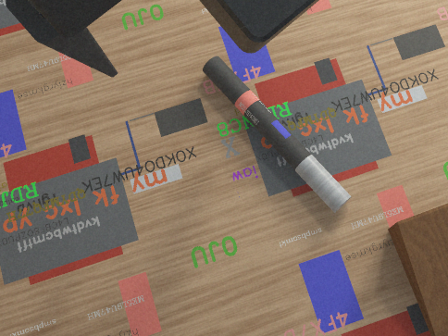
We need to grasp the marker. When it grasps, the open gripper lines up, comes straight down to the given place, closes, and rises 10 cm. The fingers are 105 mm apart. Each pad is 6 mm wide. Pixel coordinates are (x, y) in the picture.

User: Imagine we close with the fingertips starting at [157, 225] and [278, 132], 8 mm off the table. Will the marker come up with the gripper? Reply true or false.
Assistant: false
